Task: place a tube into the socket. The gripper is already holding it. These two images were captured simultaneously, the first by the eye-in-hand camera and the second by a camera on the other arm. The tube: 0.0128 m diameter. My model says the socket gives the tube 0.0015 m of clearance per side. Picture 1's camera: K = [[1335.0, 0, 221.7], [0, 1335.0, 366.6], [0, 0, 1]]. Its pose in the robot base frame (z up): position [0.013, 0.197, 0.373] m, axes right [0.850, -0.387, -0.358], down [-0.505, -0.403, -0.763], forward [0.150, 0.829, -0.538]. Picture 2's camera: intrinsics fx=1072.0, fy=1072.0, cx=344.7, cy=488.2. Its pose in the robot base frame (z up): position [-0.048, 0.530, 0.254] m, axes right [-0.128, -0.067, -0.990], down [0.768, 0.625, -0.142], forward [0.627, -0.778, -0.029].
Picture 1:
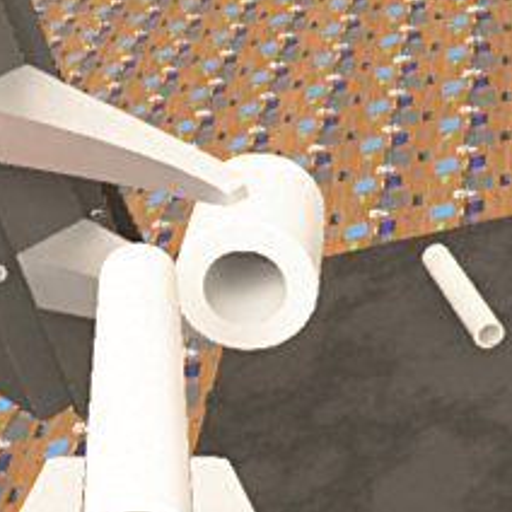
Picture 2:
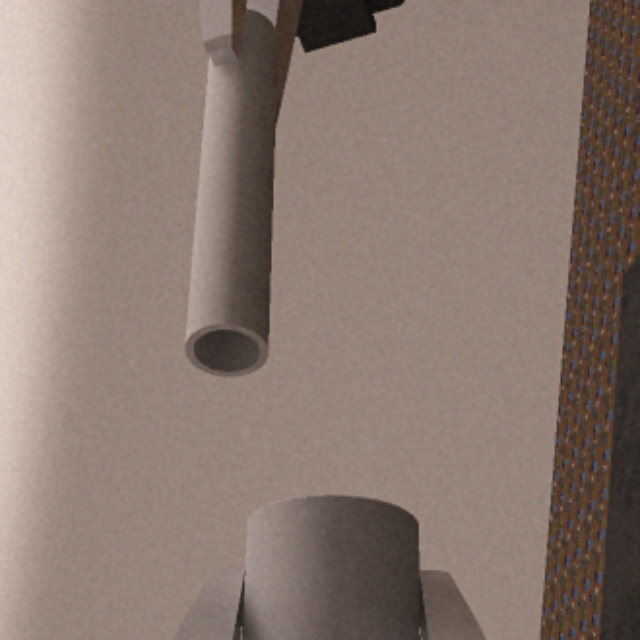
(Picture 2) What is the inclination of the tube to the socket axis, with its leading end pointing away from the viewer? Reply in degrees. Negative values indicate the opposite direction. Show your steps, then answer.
Leading end at (226, 351)
50 mm back along its center line: (239, 132)
If it were straight, that would be at (243, 93)
The difference has a component of 35.6 px away from the viewer
At about 3.97 px/mm, that's 35.6 / 3.97 = 9.0 mm
Its rear end leans asin(9.0 / 50) = 10° that way, so its leading end points toward the viewer
So: -10

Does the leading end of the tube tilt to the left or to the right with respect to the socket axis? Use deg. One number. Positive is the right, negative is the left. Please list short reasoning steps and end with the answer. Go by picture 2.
Leading end at (226, 351)
50 mm back along its center line: (239, 132)
If it were straight, that would be at (243, 93)
The difference has a component of 4.3 px to the left
At about 5.76 px/mm, that's 4.3 / 5.76 = 0.7 mm
Its rear end leans asin(0.7 / 50) = 1° that way, so its leading end points to the right
So: 1

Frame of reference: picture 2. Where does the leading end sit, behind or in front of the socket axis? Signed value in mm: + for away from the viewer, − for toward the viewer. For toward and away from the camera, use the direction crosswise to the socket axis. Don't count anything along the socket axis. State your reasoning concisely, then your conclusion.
Picture 2: leading end at (226, 351), socket at (333, 524)
Picture 1: leading end at (139, 280), socket at (244, 288)
Let g be the gap along the axis, d the offset away from picture 2's camera, and s the offset to the right in picture 2
s ≈ -17.5 mm
In picture 2 it looks 26.3 mm out along the axis: 0.94 g - 0.34 d - 0.02 s = 26.3
In picture 1 it looks -17.2 mm across the axis (right is positive): 0.86 d + 0.5 s = -17.2
Solving: g = 24.1 mm, d = -9.8 mm
So: -9.8

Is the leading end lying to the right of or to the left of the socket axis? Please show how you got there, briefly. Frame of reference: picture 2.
Leading end at (226, 351), socket at (333, 524)
Gap along the axis ≈ 24.1 mm
Pushed straight in, it lands at (217, 497)
Its miss has a component of 116.7 px to the left
Scale that way ≈ 6.68 px/mm
Offset = 116.7 / 6.68 = 17.5 mm
So: Left
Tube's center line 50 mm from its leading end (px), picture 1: (138, 430)
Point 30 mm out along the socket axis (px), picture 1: (227, 372)
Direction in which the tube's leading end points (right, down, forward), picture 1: [-0.05, -0.45, 0.89]
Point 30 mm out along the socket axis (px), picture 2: (336, 353)
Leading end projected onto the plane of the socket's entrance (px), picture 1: (161, 219)

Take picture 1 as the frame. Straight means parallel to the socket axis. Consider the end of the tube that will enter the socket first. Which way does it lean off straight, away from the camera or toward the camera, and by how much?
Away from the camera, 7°

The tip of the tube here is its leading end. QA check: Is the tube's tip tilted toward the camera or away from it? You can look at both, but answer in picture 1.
The tip is tilted 7° away from the camera.
